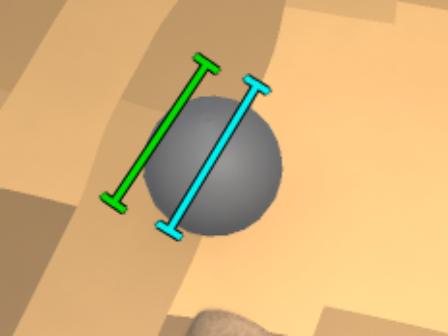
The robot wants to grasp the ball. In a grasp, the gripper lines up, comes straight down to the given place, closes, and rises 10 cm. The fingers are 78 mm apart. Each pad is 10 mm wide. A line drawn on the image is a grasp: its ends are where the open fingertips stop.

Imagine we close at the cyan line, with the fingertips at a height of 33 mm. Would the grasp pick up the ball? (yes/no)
yes
